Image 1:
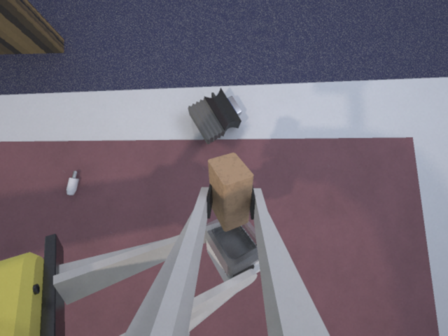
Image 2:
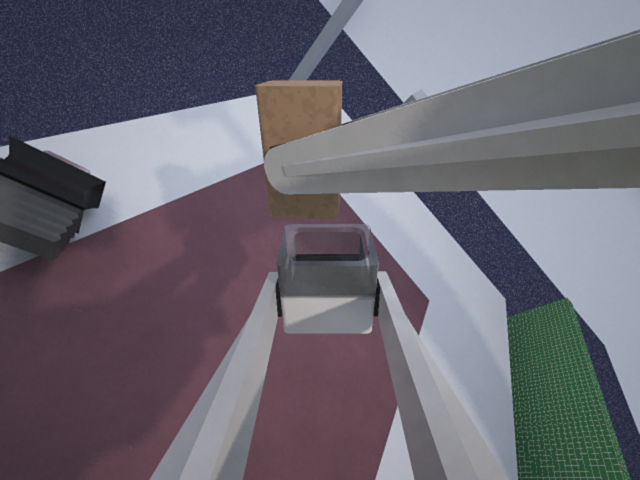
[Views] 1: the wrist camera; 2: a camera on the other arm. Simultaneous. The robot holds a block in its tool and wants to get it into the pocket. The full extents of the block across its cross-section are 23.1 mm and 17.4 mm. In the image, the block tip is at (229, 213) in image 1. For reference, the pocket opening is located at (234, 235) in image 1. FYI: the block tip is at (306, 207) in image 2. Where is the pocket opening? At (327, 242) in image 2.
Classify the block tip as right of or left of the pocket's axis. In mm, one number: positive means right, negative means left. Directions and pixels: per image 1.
-4.1
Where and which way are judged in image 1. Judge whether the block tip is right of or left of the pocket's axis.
left
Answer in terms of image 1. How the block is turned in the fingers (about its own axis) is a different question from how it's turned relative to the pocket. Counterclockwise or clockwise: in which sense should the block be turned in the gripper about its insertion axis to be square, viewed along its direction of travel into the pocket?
Clockwise
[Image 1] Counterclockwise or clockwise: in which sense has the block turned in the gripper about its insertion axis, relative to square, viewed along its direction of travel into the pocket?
Counterclockwise
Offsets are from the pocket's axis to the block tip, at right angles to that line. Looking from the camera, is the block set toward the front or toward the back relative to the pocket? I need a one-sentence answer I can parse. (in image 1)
It is set toward the back.
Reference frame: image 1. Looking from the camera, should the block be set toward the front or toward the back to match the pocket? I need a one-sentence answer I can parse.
It should be set toward the front.
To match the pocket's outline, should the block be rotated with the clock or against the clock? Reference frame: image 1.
against
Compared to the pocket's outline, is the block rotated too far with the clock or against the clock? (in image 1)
with
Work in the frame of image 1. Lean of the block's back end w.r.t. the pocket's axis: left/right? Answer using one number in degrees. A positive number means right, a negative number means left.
0
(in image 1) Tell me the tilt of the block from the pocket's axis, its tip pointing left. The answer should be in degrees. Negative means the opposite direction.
0
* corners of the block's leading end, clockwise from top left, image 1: (210, 205), (233, 197), (249, 222), (224, 232)
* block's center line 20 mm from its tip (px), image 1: (229, 192)
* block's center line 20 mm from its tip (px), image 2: (304, 151)
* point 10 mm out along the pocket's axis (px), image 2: (327, 219)
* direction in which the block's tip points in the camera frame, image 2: [0.01, 0.85, 0.53]
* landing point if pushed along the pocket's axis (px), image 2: (308, 242)
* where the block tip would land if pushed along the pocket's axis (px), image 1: (229, 227)
